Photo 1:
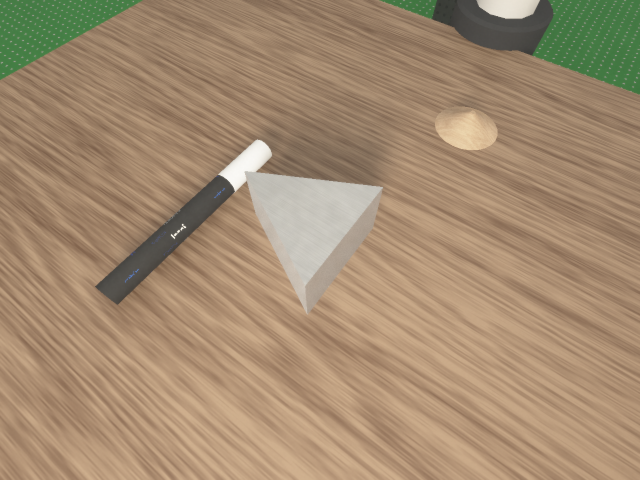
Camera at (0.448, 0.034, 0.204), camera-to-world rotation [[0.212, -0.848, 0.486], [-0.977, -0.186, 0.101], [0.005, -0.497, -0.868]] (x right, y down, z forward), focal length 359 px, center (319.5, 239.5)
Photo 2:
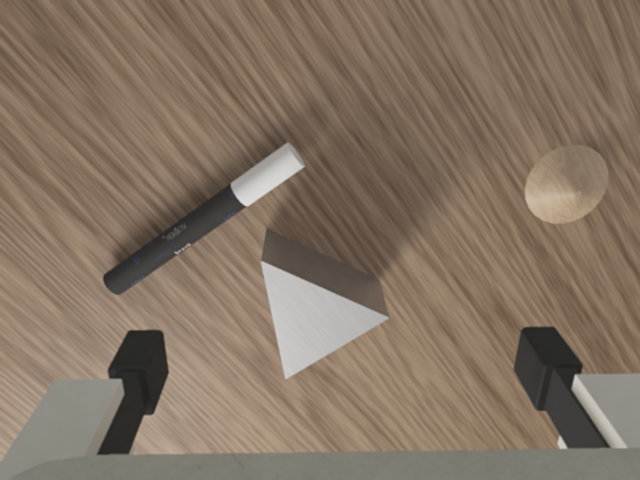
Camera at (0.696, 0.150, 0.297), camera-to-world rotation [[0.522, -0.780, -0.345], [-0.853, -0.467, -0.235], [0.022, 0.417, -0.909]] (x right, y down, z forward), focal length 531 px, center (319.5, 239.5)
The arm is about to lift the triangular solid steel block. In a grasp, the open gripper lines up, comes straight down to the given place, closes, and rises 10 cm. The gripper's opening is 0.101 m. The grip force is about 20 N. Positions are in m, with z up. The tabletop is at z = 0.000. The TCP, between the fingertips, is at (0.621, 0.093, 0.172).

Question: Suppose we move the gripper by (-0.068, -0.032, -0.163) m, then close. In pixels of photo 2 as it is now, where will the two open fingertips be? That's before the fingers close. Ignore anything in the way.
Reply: (230, 291) and (392, 290)

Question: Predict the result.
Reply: It's held firmly, and lifts cleanly.

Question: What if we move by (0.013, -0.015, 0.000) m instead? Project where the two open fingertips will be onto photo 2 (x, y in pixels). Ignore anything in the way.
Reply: (235, 342) and (586, 339)

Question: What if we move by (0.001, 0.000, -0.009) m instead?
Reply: (175, 331) and (509, 328)

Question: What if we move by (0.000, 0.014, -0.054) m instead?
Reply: (167, 249) and (437, 247)
